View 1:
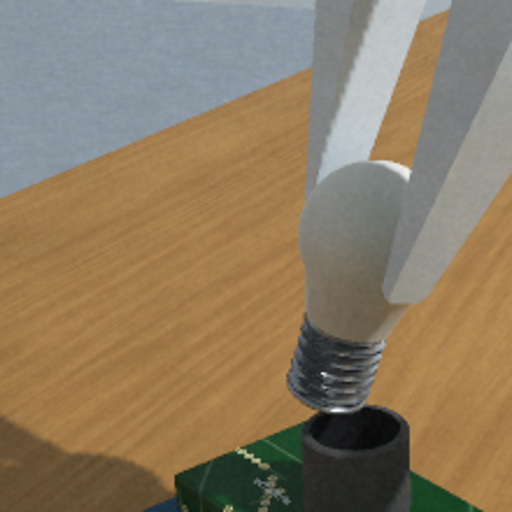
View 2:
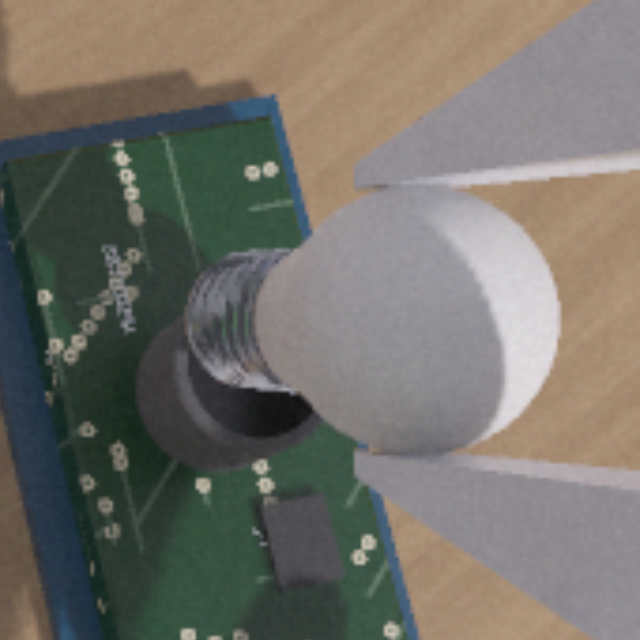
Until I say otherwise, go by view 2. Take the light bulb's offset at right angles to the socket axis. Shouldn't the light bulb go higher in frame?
No

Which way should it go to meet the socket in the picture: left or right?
Right

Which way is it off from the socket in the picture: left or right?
Left

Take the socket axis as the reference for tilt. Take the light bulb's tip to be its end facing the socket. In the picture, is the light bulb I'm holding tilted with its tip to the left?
Yes

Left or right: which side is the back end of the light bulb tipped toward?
Right

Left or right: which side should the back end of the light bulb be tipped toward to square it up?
Left

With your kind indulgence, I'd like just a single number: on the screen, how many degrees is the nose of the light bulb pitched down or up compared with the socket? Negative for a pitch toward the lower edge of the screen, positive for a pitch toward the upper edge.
+12°

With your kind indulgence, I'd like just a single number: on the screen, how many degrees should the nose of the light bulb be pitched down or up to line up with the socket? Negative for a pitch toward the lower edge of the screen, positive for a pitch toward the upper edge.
-12°

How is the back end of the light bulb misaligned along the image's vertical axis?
Tilted down
